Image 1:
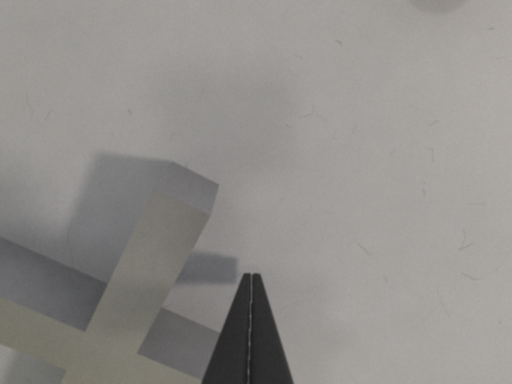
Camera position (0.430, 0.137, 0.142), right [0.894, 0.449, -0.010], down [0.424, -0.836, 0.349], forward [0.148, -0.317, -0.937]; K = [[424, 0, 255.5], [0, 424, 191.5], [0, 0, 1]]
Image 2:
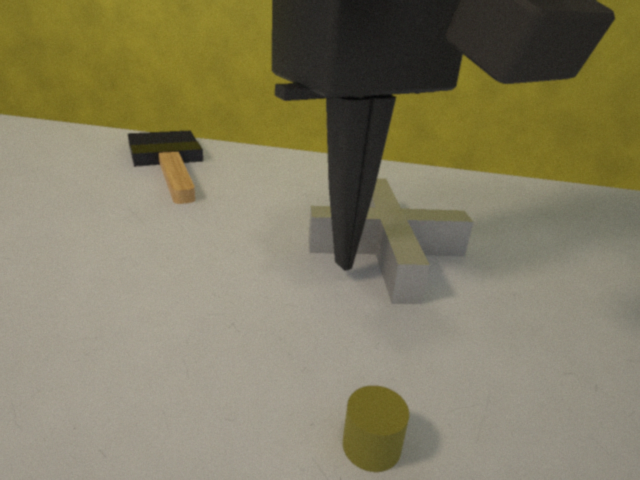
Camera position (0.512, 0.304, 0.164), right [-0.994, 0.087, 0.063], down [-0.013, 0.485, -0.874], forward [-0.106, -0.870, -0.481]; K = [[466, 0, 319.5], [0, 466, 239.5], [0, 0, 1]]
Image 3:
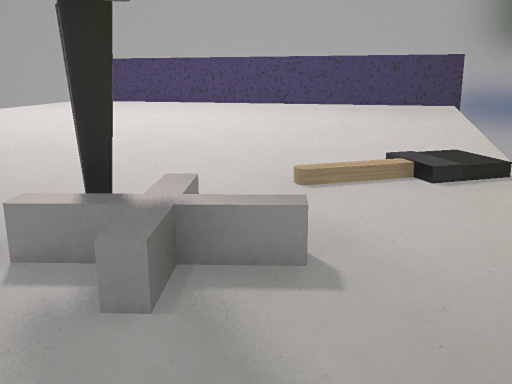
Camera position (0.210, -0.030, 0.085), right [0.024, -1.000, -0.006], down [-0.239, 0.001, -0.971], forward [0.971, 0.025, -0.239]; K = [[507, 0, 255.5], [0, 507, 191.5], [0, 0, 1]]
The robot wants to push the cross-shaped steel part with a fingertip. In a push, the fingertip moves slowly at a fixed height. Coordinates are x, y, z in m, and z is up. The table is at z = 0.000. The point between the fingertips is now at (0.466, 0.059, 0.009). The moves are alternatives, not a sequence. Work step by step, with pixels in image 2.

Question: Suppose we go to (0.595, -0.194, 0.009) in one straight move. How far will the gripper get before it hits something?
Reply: Path of the gripper's tip: (343, 267) to (193, 140)
Height above the table: 0.009 m to 0.009 m
After 0.027 m, a finger hits the cross-shaped steel part at (323, 217).
Answer: About 0.027 m

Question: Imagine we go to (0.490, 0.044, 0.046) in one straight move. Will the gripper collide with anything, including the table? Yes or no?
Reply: Path of the gripper's tip: (343, 267) to (305, 202)
Height above the table: 0.009 m to 0.046 m
Nothing is in the way.
Answer: No
